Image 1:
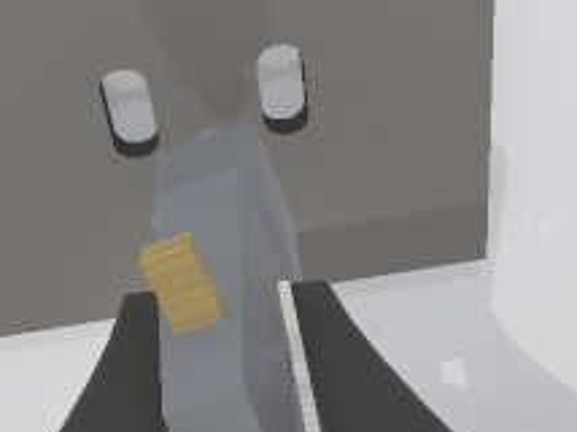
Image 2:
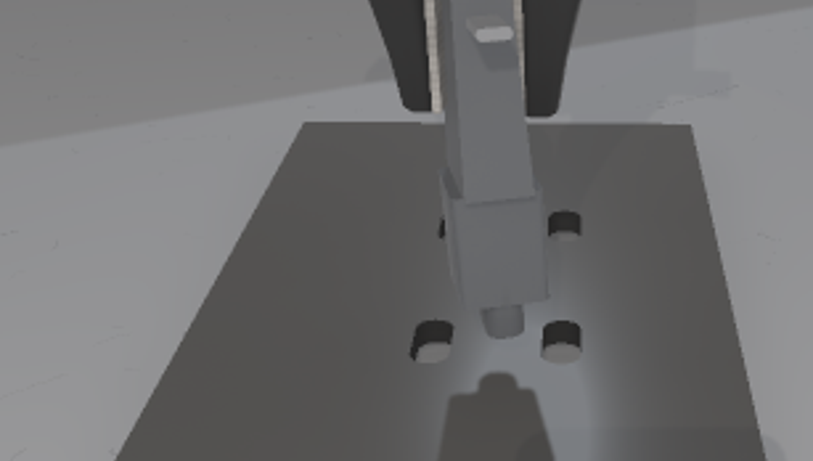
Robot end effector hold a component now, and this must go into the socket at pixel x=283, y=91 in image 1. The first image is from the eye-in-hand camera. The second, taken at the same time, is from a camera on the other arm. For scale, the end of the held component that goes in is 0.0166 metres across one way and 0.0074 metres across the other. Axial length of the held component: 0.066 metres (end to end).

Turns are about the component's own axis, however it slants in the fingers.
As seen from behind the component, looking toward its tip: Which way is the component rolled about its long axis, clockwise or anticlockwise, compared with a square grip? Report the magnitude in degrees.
anticlockwise, 19 degrees
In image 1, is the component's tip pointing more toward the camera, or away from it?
away
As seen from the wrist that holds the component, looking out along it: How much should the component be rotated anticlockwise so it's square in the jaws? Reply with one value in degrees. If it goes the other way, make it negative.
-19
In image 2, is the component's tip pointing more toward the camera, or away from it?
away
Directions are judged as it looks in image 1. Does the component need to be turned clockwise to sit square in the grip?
yes
